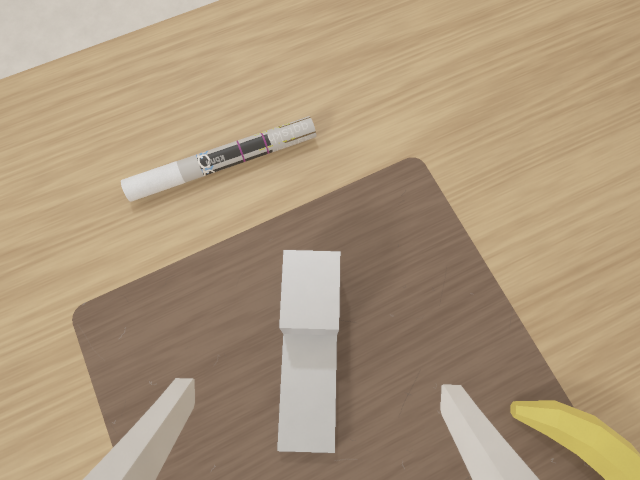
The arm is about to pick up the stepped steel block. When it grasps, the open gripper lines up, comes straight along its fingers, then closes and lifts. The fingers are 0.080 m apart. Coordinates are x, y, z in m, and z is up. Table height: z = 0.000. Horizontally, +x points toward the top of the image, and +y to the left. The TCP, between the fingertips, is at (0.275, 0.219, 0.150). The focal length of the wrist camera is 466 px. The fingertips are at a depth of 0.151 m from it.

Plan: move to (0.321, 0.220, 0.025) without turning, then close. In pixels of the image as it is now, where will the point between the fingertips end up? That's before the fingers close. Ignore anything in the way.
(316, 311)

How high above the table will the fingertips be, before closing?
0.025 m

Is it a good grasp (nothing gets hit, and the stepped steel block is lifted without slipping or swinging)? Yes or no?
Yes

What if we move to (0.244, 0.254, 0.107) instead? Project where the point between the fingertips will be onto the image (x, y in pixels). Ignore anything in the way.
(229, 474)

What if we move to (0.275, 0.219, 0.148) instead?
(315, 393)
